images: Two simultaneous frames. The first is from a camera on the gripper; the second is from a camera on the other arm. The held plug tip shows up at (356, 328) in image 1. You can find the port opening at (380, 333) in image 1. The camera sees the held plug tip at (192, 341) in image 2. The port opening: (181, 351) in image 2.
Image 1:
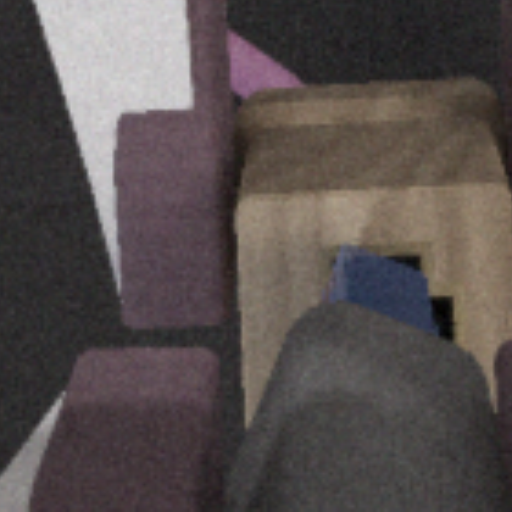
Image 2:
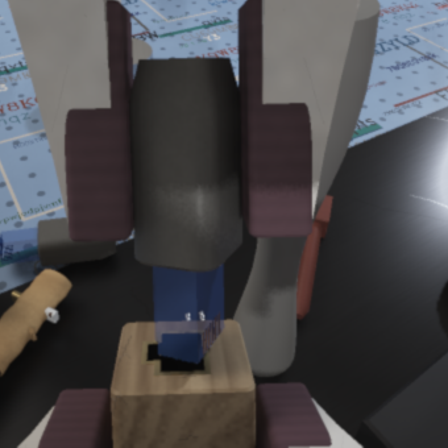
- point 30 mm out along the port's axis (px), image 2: (176, 171)
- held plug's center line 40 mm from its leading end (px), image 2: (186, 92)
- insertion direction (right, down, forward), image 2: [0.03, 0.99, 0.13]
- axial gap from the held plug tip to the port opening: 2.5 mm
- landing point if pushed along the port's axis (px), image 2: (193, 356)
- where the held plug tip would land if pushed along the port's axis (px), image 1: (355, 312)
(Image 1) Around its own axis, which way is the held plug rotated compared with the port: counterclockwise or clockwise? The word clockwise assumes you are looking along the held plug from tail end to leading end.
clockwise
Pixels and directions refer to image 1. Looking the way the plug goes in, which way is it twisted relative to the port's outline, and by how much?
Clockwise, 25°
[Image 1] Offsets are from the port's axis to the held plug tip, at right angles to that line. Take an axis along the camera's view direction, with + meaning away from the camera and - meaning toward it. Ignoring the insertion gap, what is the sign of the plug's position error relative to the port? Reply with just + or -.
-
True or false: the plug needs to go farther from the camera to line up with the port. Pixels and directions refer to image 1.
True
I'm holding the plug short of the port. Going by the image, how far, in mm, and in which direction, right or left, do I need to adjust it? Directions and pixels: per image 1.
1.8 mm, right
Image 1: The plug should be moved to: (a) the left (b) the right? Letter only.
b
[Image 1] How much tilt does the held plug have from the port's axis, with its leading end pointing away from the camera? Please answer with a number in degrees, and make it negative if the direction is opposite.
0
